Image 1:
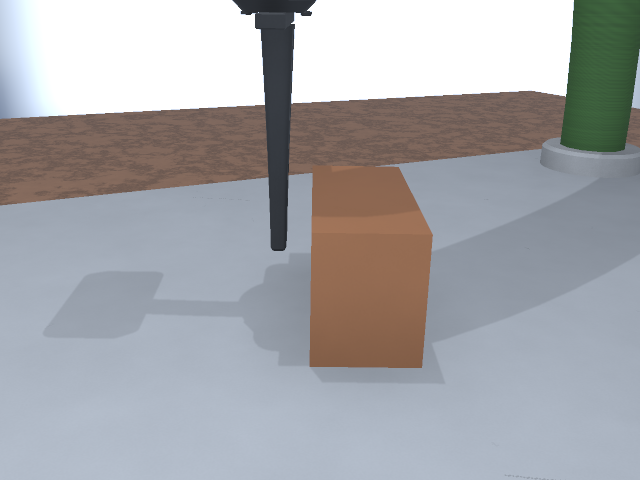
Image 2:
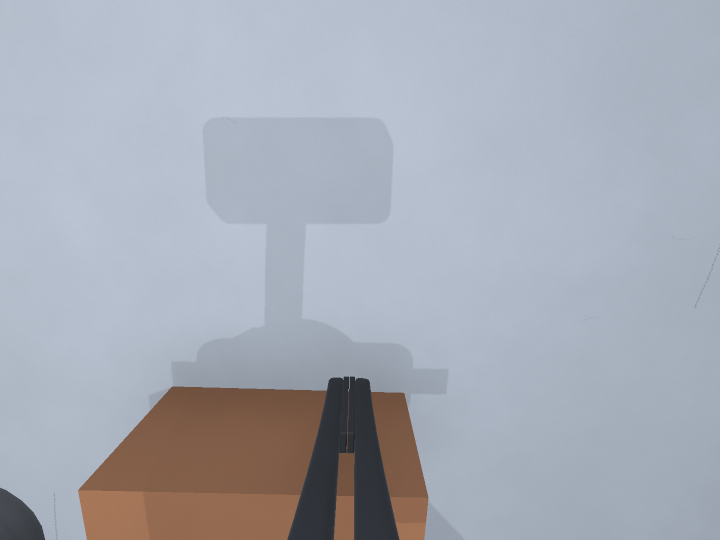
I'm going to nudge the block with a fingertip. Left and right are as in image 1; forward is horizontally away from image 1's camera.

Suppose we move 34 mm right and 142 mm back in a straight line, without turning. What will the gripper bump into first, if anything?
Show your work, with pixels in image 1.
Path of the gripper's tip: (279, 246) to (358, 401)
Height above the table: 22 mm to 22 mm
After 55 mm, a finger hits the block at (312, 204).
Answer: The block
